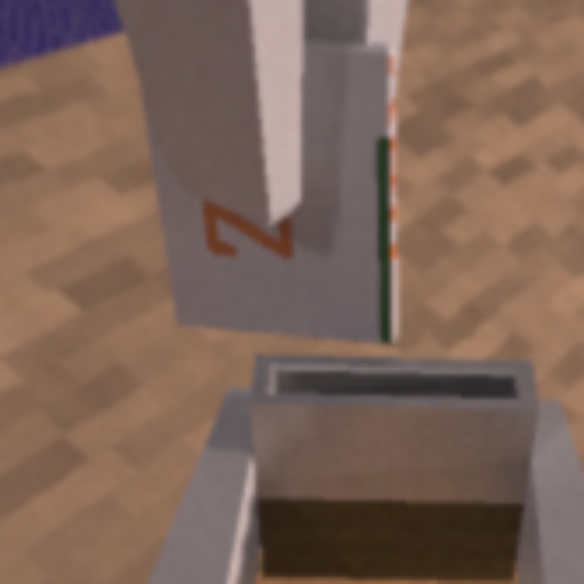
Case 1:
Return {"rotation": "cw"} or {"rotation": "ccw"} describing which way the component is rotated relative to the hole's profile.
{"rotation": "cw"}
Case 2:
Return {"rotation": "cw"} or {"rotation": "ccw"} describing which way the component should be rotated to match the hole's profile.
{"rotation": "ccw"}
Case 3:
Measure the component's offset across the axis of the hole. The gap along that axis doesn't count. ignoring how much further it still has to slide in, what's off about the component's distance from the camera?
it's too far
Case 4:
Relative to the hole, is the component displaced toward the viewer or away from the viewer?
Away from the viewer
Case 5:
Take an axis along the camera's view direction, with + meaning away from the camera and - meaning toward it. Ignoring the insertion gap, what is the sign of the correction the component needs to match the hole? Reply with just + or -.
-
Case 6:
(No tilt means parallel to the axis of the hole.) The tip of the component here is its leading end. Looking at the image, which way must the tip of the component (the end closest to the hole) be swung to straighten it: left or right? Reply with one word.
left
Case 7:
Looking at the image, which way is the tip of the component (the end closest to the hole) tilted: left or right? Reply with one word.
right
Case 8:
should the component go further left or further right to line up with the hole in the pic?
further right
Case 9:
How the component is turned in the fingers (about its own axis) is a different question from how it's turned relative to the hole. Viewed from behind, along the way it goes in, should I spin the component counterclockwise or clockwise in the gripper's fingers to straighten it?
clockwise
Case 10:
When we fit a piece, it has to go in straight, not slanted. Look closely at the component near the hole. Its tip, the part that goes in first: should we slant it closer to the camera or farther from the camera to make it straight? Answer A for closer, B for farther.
B
